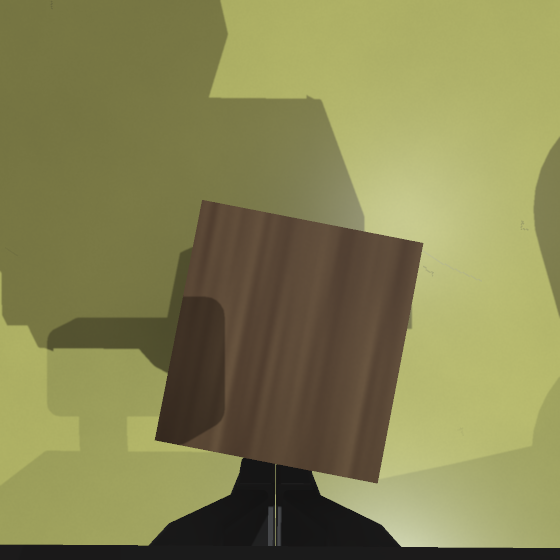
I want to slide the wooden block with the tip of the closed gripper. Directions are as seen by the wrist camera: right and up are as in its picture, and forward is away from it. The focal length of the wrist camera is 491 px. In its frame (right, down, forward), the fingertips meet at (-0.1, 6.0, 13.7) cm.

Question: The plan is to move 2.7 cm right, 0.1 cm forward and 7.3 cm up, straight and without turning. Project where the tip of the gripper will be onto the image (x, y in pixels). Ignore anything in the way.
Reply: (371, 233)

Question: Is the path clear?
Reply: No
